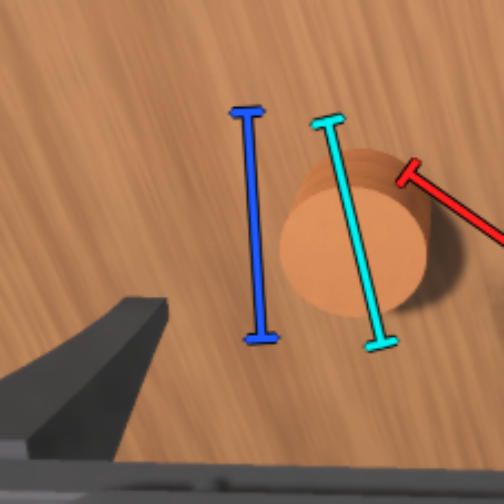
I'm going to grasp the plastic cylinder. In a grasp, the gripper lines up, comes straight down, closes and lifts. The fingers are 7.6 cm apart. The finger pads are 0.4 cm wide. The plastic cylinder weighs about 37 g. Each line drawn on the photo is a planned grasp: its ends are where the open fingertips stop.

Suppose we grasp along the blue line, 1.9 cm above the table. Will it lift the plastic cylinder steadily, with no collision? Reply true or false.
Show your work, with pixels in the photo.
Open fingertips: (261, 338) and (247, 112)
Way in: clear.
Between the pads: nothing. They close 0.7 cm to the side of it.
Answer: false
